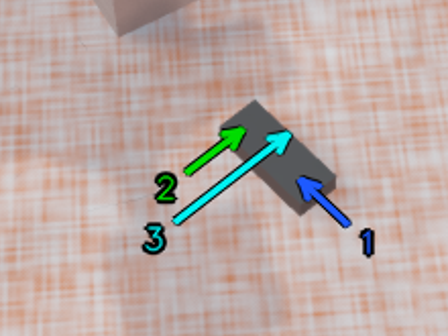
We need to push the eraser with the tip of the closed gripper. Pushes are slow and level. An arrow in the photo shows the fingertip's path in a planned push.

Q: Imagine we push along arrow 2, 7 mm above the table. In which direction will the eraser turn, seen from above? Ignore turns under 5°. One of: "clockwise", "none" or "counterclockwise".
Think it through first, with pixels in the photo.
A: The push goes from (187, 171) to (241, 130).
In the photo, it goes mostly right.
The center of mass is at (277, 157).
The push's line passes above the center of mass.
Pushing right, above the center of mass, turns it clockwise.
Answer: clockwise
